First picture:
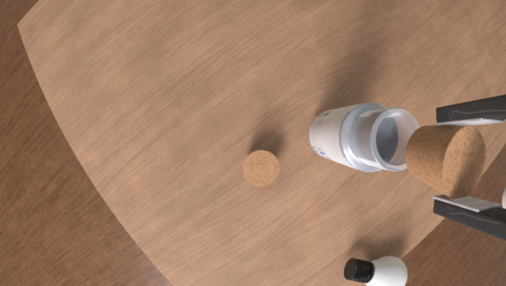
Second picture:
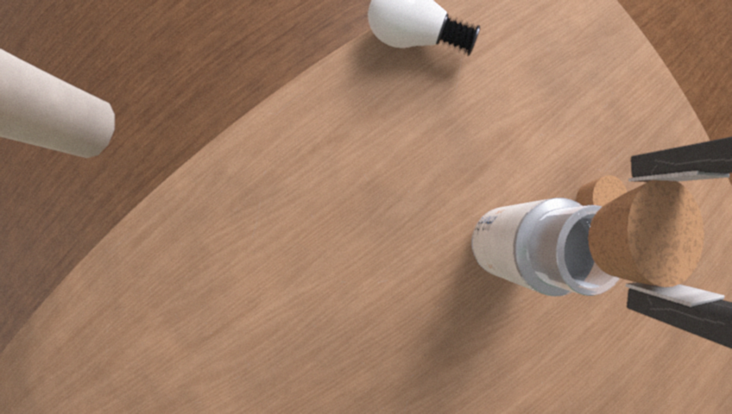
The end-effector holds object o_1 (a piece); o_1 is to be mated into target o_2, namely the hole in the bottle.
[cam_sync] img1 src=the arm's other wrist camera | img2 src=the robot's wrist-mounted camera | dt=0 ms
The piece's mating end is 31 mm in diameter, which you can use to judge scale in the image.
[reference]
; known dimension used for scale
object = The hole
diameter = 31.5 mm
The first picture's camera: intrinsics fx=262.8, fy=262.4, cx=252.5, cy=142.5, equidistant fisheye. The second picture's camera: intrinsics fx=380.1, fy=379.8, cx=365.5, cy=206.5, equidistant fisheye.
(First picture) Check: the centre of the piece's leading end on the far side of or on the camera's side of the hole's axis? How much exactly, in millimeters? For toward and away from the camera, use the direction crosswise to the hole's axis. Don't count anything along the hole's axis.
Far side, 4 mm
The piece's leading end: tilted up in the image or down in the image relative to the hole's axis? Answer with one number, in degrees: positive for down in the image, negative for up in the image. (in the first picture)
-5
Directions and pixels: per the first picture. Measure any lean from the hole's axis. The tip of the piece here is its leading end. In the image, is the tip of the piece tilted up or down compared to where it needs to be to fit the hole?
up
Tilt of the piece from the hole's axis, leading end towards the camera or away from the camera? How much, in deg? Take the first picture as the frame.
Towards, 4 deg
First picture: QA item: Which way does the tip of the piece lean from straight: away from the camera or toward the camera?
The tip leans 4° toward the camera.
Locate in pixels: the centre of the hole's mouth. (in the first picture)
(398, 139)
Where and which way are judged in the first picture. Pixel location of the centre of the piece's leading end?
(424, 152)
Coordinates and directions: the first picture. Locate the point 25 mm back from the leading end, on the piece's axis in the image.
(458, 161)
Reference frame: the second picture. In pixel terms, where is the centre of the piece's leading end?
(619, 238)
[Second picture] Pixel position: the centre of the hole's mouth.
(595, 250)
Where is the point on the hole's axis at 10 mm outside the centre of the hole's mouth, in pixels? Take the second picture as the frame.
(607, 252)
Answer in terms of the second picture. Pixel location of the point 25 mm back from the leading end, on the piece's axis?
(659, 233)
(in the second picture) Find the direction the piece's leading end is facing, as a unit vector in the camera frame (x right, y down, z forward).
[0.09, 0.14, 0.99]
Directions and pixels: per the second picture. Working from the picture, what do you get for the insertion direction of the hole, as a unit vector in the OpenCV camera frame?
[0.03, 0.05, 1.00]
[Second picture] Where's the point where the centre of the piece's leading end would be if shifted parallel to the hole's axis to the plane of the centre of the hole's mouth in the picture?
(589, 237)
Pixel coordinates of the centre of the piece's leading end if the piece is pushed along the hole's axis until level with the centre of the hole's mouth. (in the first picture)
(401, 148)
